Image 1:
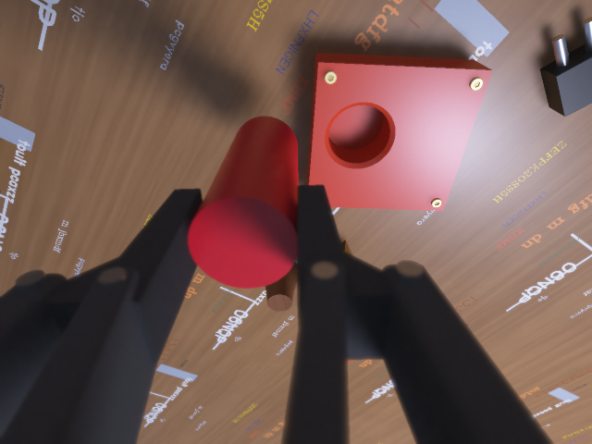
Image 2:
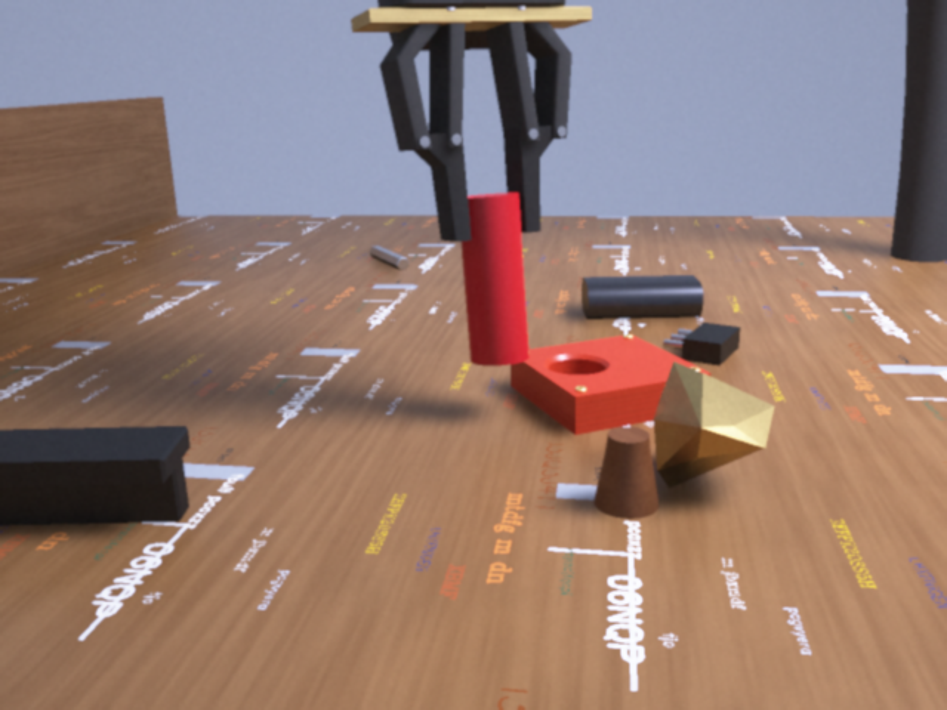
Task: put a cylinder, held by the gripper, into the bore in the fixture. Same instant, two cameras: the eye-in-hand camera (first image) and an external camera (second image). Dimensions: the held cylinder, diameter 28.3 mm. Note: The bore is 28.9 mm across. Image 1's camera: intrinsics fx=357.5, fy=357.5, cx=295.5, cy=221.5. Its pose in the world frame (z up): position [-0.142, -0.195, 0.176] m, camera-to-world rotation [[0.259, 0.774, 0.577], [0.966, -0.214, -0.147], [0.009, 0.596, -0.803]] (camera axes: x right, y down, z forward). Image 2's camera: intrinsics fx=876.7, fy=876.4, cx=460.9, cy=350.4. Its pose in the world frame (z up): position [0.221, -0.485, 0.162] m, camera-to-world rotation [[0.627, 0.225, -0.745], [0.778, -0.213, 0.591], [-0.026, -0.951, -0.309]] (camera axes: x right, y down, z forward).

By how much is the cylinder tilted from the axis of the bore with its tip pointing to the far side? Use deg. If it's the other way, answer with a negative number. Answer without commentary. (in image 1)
6
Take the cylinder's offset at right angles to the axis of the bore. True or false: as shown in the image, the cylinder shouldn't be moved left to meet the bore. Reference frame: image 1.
True
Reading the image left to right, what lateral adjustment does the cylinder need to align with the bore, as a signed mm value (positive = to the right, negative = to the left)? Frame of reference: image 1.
+42.8 mm
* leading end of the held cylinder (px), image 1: (266, 148)
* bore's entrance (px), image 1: (359, 137)
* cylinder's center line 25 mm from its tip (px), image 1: (261, 169)
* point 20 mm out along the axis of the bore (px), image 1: (367, 156)
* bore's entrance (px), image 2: (576, 364)
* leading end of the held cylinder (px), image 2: (499, 358)
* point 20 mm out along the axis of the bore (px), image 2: (577, 325)
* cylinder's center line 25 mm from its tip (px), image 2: (496, 307)
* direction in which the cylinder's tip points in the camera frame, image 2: [0.08, 0.97, 0.22]
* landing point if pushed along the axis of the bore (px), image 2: (500, 378)
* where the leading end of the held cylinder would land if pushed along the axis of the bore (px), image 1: (267, 139)
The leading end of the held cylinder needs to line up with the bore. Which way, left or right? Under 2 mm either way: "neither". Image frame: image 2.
right
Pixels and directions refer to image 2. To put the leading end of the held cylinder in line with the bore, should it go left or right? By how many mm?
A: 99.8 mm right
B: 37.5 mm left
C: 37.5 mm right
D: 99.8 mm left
C
